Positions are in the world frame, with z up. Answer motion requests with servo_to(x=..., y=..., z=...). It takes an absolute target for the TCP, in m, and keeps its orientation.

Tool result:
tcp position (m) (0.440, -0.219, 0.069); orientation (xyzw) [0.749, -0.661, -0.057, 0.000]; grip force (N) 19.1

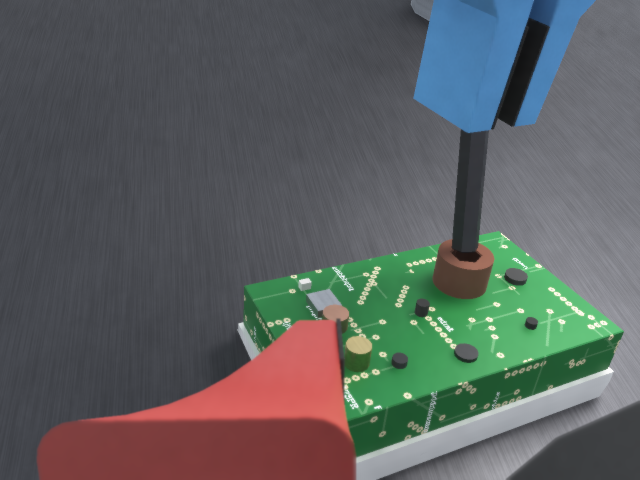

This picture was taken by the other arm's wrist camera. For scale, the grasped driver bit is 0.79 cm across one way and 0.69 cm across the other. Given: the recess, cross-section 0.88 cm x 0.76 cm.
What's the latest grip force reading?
19.1 N
